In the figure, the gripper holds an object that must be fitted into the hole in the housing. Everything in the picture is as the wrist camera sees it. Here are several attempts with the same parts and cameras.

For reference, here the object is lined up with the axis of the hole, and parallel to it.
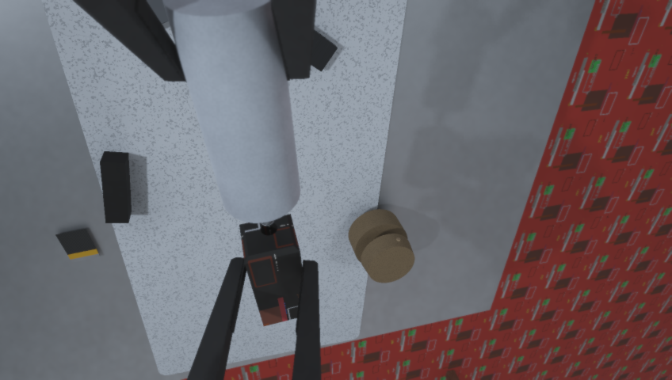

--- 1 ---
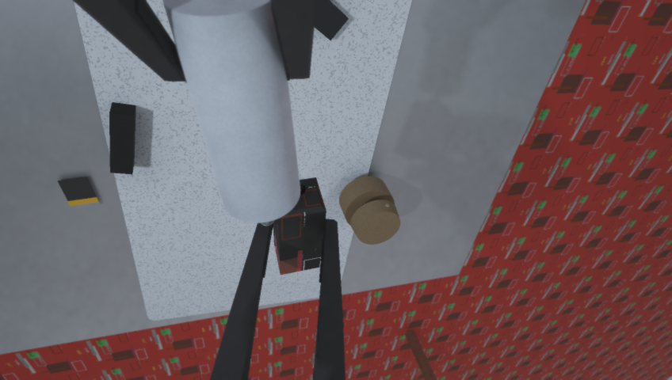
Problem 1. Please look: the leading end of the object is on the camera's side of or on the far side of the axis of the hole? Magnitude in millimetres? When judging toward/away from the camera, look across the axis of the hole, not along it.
25.1 mm to the camera's side

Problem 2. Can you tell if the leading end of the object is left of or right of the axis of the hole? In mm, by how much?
14.0 mm left
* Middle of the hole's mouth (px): (298, 189)

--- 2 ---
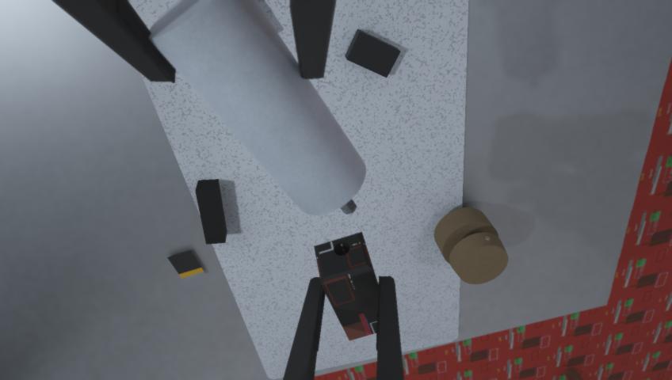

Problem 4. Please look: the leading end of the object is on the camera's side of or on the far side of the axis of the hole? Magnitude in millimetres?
0.9 mm to the far side

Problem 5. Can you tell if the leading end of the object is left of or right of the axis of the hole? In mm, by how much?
8.9 mm right
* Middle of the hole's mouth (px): (341, 248)

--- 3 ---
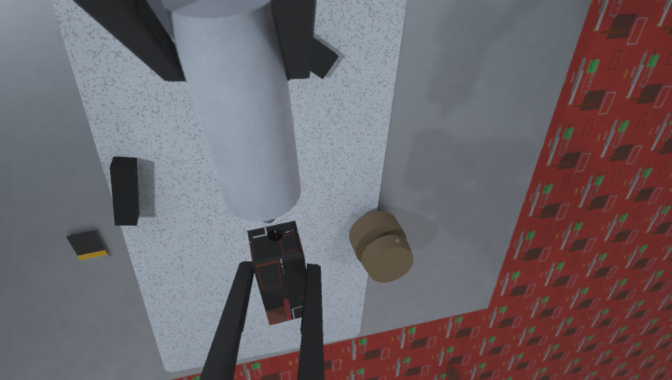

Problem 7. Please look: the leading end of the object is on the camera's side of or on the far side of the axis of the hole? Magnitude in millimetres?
4.1 mm to the camera's side

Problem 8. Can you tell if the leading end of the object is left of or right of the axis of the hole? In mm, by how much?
1.5 mm left
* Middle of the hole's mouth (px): (275, 234)

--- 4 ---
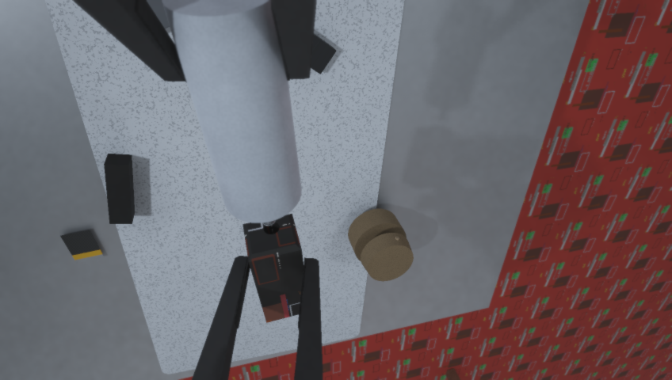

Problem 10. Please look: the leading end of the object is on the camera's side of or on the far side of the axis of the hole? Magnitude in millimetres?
4.4 mm to the camera's side
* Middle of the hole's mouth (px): (271, 228)

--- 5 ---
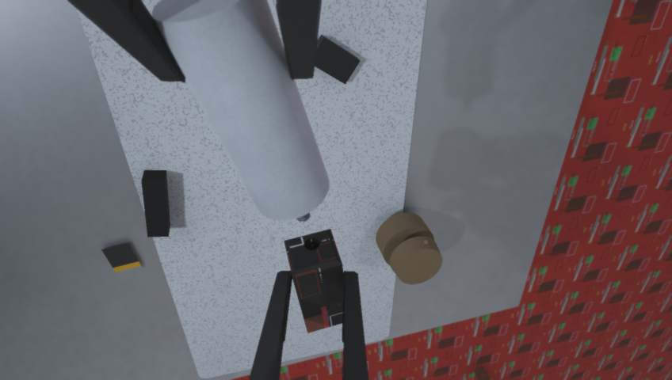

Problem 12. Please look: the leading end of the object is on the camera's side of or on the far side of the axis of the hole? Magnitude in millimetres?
2.4 mm to the camera's side

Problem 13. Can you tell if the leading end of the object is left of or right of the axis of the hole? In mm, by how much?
1.4 mm left
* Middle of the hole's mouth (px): (312, 243)
